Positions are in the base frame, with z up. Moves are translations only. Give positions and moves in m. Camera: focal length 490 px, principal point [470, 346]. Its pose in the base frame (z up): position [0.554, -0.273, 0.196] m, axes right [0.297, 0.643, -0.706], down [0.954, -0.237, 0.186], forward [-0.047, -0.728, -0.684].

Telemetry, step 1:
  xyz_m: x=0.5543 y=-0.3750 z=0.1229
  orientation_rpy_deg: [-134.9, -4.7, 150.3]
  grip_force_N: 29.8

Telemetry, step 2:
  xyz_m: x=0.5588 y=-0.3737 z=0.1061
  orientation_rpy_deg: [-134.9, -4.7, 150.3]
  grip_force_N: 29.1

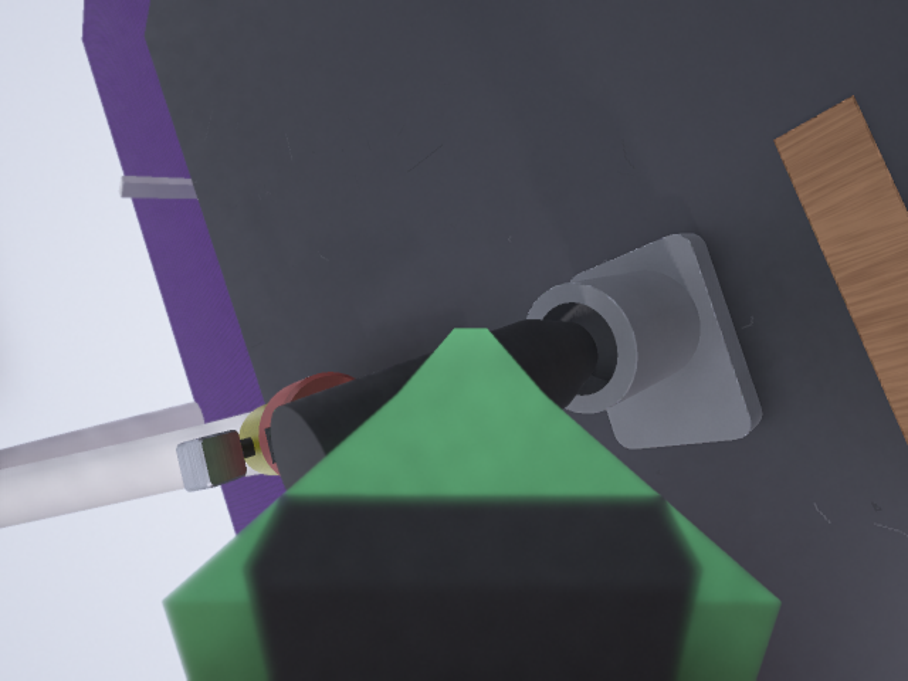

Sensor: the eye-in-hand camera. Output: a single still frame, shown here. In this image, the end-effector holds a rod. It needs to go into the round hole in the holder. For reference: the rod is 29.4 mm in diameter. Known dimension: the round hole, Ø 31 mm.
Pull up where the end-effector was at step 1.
x=0.5543 y=-0.3750 z=0.1229
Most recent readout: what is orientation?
[-134.9, -4.7, 150.3]
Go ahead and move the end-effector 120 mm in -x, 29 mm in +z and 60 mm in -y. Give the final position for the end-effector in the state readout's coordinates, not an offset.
x=0.4388 y=-0.4337 z=0.1351
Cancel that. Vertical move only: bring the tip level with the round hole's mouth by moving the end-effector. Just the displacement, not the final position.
x=0.0000 y=0.0000 z=-0.0017
